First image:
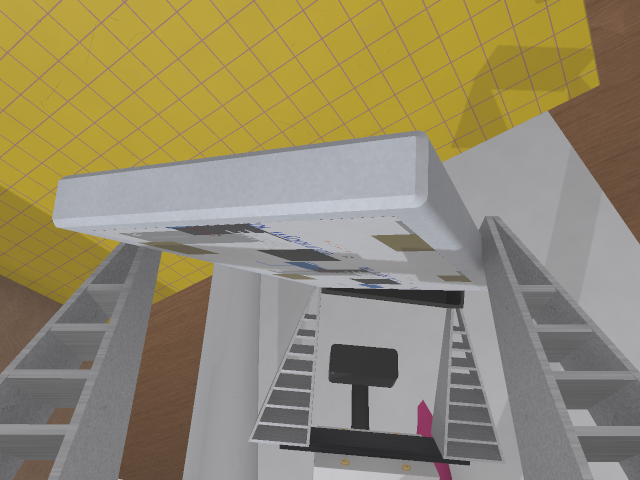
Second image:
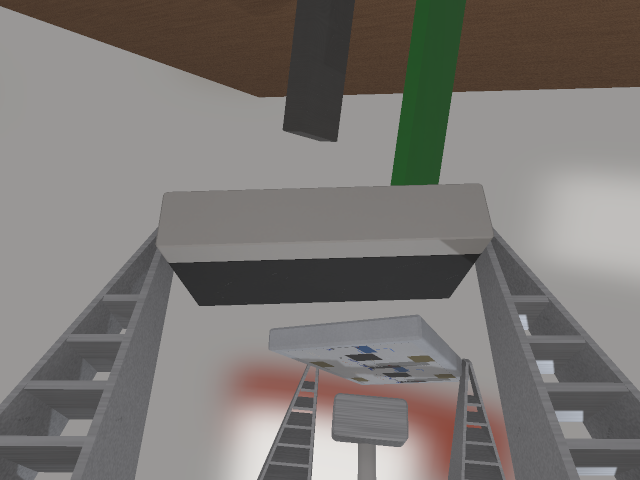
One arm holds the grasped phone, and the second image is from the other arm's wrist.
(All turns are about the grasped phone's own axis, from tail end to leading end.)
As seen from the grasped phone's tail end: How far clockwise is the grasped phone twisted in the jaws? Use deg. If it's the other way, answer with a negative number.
4
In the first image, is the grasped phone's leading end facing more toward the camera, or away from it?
away
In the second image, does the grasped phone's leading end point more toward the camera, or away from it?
toward
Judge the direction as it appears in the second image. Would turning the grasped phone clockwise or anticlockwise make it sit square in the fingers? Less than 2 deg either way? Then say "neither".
clockwise
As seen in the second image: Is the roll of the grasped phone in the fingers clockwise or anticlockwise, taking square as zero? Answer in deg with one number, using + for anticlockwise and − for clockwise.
4
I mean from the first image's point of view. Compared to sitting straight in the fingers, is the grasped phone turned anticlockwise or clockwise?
clockwise
